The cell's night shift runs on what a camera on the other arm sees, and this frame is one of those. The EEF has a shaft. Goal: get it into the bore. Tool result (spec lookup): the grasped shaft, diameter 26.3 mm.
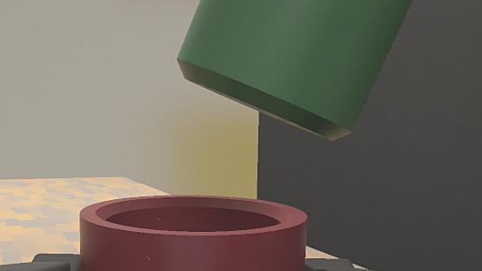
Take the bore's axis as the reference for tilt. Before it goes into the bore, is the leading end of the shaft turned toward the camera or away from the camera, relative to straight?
toward

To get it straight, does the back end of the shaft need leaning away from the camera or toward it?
Toward the camera

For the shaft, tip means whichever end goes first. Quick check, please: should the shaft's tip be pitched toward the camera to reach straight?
No

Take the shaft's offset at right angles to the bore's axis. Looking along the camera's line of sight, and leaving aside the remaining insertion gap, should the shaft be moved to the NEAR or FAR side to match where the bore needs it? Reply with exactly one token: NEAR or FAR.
FAR

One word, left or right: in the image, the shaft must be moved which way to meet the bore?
left

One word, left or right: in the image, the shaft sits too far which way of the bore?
right

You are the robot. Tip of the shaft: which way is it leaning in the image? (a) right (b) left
b

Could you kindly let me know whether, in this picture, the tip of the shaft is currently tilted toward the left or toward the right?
The tip is tilted toward the left.

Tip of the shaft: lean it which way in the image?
Right
